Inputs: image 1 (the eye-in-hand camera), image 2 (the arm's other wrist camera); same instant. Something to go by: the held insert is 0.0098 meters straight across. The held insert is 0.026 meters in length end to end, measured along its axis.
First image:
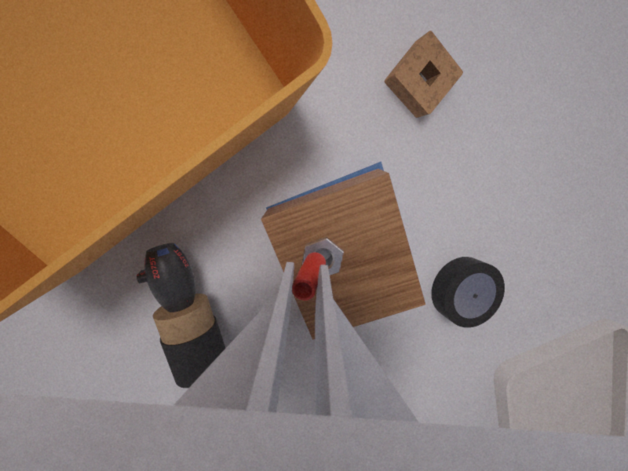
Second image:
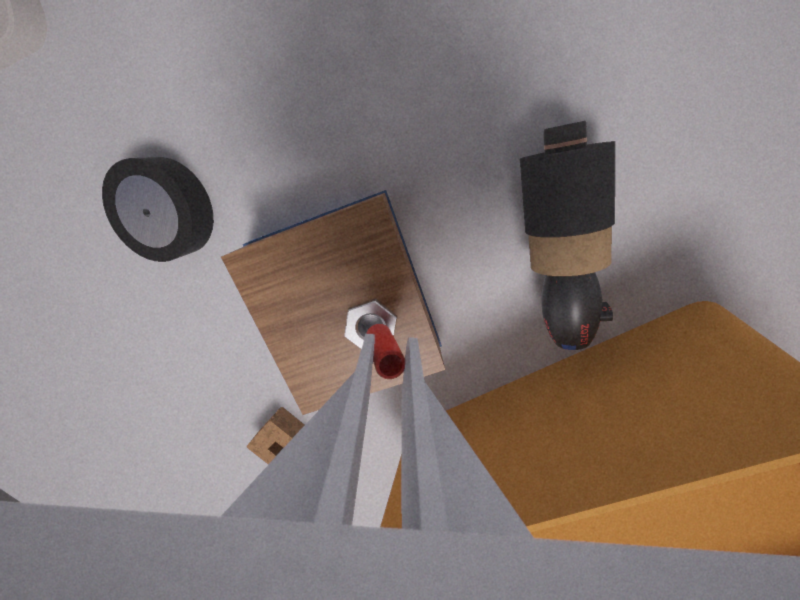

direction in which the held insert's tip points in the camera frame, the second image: [-0.19, -0.26, 0.95]
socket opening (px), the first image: [322, 259]
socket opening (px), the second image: [370, 327]
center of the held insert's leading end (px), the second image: [378, 336]

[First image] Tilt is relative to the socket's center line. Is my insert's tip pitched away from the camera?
No.

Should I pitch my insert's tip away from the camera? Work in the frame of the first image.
Yes.
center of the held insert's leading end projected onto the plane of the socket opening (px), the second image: [379, 330]
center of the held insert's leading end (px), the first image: [315, 261]

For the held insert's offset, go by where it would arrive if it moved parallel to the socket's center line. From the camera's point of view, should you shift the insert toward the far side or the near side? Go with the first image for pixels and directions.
The far side

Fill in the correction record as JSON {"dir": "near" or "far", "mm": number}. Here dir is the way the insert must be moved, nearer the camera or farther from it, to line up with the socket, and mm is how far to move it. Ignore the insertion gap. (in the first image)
{"dir": "far", "mm": 1}

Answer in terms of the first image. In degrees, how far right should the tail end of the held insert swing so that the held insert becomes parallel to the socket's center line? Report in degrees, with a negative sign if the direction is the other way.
+11.2

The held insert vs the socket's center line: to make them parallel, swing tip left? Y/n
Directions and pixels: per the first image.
yes
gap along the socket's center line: 6 mm
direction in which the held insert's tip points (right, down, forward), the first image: [0.19, -0.35, 0.92]
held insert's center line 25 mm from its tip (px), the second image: [390, 363]
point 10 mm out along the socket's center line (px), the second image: [368, 338]
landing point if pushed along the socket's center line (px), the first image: [315, 257]
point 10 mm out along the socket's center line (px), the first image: [323, 267]

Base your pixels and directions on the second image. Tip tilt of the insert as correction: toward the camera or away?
As correction, the tip should be tilted 5.1° toward the camera.
